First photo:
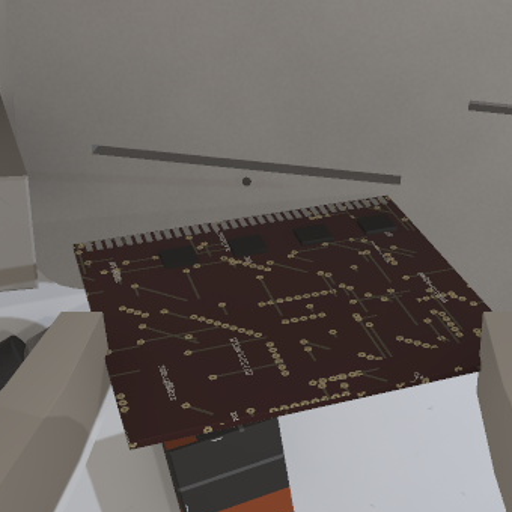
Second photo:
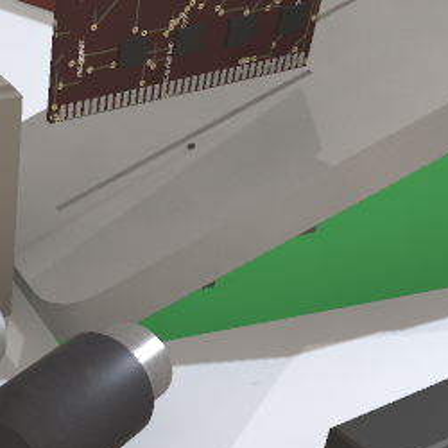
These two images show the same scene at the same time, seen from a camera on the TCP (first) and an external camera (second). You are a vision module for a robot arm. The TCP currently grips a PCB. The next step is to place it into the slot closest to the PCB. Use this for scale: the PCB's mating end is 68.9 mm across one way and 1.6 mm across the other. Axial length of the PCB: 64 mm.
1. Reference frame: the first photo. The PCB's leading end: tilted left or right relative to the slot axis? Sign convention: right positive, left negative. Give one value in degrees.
-22
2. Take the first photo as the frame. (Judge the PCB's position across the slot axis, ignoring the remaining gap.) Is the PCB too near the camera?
No
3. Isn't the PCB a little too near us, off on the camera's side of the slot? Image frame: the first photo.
No
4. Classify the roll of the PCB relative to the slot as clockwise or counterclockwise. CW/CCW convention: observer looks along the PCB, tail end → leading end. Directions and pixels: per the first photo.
Counterclockwise
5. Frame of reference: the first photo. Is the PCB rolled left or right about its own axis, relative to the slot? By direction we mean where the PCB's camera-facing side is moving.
Left
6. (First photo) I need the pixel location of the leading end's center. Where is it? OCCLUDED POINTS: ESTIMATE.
[238, 221]
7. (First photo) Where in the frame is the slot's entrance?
[247, 164]
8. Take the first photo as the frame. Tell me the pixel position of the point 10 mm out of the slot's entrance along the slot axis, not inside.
[243, 180]
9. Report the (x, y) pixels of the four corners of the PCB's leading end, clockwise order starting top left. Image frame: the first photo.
[79, 242], [381, 195], [381, 202], [80, 249]
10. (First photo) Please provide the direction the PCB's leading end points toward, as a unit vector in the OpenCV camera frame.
[-0.36, -0.57, 0.74]
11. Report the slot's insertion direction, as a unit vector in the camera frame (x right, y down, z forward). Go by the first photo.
[0.00, -0.52, 0.86]
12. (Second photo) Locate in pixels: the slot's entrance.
[183, 140]
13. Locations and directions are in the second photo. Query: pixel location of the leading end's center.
[181, 93]
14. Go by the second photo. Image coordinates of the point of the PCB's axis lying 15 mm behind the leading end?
[191, 28]
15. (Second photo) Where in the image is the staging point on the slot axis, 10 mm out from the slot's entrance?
[174, 105]
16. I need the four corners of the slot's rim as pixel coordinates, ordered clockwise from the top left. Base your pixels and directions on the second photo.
[58, 205], [305, 71], [310, 74], [61, 209]
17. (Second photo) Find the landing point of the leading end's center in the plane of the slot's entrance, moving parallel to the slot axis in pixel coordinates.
[196, 152]
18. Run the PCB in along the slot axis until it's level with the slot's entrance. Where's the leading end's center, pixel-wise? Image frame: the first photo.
[245, 193]
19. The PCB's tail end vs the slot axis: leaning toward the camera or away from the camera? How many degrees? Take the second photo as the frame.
Away, 4°
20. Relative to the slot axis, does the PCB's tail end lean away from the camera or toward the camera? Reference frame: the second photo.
Away
